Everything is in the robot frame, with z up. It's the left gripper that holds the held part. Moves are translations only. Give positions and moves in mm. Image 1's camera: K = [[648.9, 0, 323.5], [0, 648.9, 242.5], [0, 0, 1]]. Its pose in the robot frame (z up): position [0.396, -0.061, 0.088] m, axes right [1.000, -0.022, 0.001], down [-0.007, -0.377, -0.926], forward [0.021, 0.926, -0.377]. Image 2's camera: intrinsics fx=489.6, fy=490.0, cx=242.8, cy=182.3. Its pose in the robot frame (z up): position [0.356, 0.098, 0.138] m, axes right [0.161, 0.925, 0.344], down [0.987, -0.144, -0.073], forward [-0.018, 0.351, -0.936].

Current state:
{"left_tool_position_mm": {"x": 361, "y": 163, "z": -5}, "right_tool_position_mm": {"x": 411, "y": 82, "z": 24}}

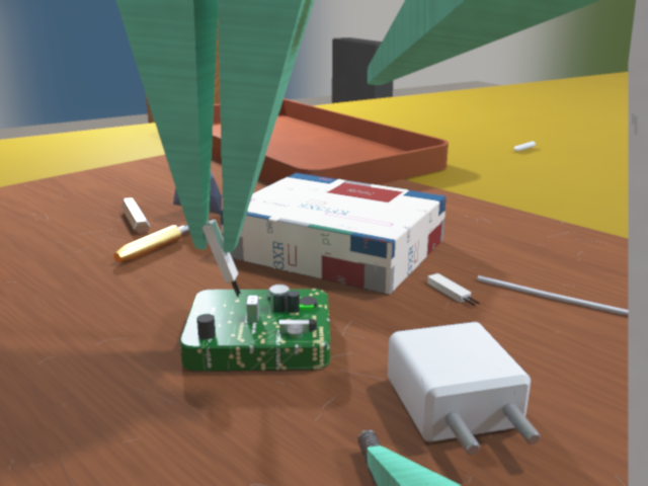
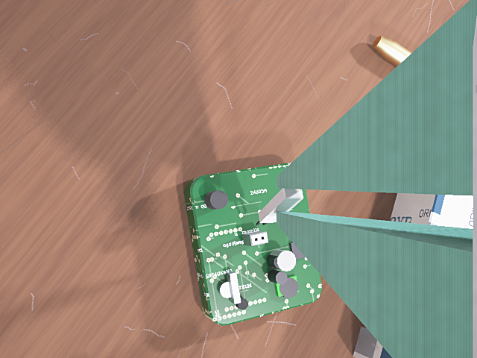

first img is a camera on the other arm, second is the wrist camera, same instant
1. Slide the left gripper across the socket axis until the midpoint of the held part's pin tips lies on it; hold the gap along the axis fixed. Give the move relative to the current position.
{"x": 5, "y": 0, "z": 0}
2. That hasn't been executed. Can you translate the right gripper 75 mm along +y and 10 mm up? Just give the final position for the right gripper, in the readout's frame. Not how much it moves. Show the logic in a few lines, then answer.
Now at {"x": 411, "y": 82, "z": 24}
Move by {"x": 0, "y": 75, "z": 10}
x: 411 + 0 = 411
y: 82 + 75 = 157
z: 24 + 10 = 34
Answer: {"x": 411, "y": 157, "z": 34}
